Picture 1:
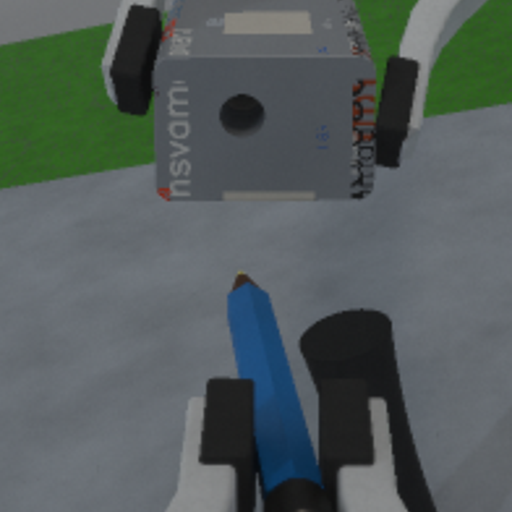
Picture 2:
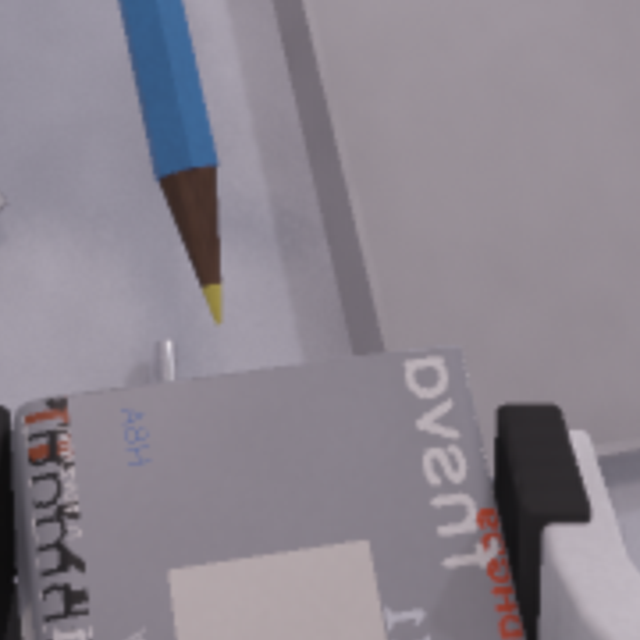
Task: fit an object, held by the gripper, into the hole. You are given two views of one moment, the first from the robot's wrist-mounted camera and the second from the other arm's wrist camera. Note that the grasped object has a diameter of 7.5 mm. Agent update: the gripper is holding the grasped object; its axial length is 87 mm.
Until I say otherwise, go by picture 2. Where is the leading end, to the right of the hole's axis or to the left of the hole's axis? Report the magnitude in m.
0.0041 m left

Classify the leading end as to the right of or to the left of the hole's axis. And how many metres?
0.0041 m left

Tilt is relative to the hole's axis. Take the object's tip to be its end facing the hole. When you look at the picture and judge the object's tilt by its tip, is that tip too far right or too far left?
The tip is too far right.

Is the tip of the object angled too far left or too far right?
Too far right

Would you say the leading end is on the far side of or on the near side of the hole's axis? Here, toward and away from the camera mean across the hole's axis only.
far side

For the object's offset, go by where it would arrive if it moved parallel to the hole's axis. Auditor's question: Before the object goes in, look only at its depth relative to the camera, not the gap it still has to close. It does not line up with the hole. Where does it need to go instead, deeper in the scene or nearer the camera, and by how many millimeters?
Nearer the camera, 23.6 mm

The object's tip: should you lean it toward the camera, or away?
toward

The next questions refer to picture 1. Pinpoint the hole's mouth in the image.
(242, 115)

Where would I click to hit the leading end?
(240, 272)

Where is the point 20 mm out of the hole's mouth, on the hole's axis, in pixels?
(241, 158)

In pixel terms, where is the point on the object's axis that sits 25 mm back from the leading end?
(253, 326)

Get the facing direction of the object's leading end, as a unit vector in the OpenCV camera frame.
[-0.10, -0.07, 0.99]

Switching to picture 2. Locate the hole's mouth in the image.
(273, 390)

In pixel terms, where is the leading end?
(219, 324)

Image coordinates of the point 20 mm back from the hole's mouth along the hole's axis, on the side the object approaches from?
(237, 172)

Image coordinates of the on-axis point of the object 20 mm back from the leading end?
(179, 136)

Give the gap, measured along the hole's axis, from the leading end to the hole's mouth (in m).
0.0114

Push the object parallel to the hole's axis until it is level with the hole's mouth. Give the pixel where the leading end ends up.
(236, 438)

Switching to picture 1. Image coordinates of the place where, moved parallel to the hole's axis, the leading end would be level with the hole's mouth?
(240, 243)
